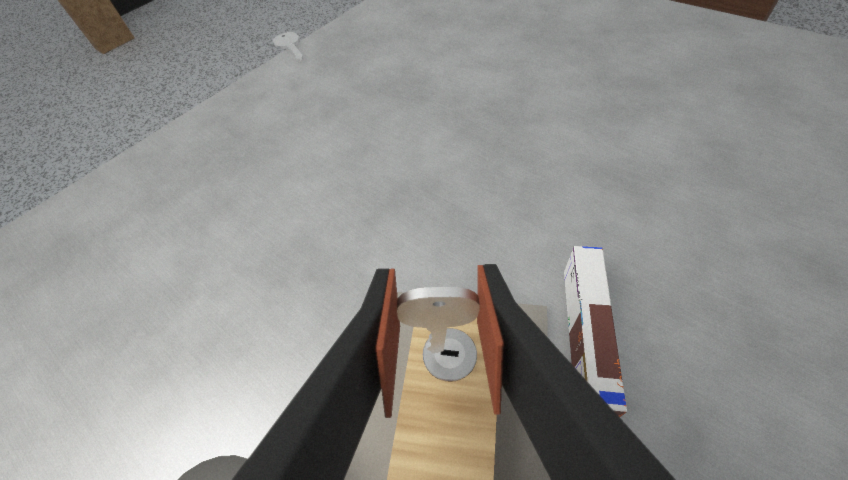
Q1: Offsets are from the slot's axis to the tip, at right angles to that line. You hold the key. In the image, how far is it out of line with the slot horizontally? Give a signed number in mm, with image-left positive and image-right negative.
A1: +6.6 mm
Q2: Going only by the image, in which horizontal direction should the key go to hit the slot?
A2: Rightward
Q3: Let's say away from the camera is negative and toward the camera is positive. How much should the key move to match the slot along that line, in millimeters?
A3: -0.8 mm
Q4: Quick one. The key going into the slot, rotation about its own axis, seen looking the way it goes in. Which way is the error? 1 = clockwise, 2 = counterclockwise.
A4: 2
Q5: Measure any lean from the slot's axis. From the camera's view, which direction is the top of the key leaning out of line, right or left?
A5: Right
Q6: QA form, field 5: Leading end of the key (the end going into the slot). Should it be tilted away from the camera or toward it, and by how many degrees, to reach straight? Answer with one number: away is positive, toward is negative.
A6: -4°
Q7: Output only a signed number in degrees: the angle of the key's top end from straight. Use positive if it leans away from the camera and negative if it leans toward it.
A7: -4
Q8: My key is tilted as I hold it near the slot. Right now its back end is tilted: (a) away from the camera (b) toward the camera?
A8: b
